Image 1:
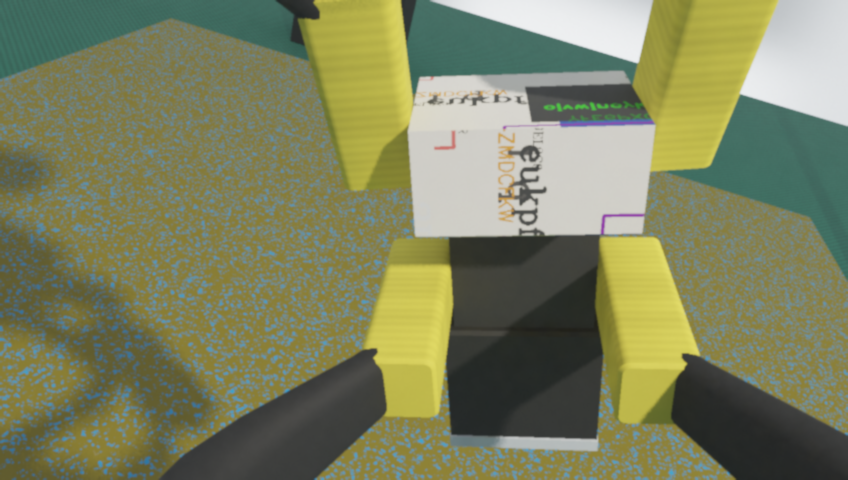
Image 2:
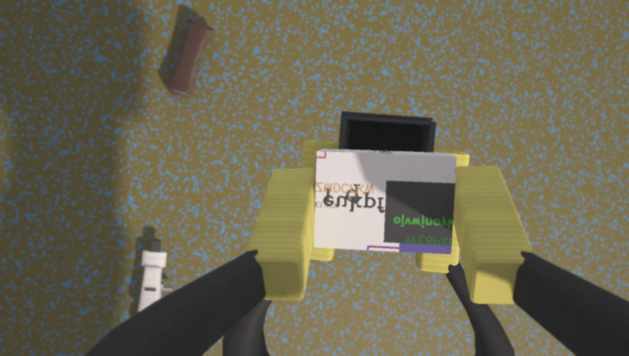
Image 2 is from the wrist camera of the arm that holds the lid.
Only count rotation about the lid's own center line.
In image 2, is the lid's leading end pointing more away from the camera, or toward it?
away
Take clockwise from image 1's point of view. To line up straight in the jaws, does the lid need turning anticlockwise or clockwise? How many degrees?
3.1° anticlockwise
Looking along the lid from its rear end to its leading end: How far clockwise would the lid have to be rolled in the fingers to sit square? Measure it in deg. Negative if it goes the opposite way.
-3.1
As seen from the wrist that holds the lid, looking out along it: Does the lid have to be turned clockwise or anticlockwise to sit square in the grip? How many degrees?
3.1° anticlockwise
